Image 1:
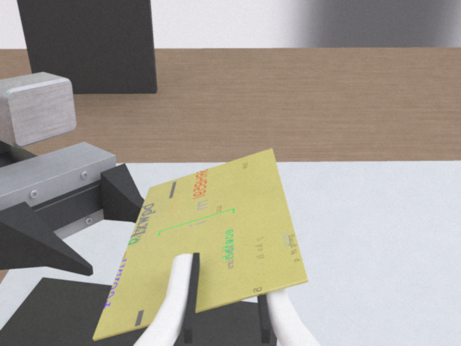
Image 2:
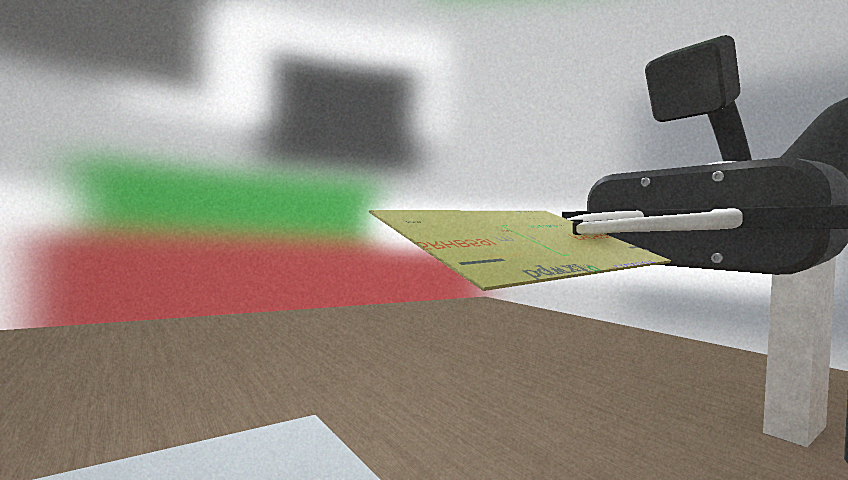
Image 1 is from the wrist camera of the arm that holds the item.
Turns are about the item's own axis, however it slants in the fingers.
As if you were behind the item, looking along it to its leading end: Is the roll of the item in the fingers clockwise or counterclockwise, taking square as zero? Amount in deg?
19° counterclockwise
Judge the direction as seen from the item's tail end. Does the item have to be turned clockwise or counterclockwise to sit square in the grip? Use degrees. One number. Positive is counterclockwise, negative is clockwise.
-19
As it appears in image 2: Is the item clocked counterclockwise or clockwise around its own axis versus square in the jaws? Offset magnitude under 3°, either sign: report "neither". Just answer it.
Clockwise
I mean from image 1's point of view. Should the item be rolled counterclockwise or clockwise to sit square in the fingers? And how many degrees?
19° clockwise
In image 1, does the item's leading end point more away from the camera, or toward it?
Away
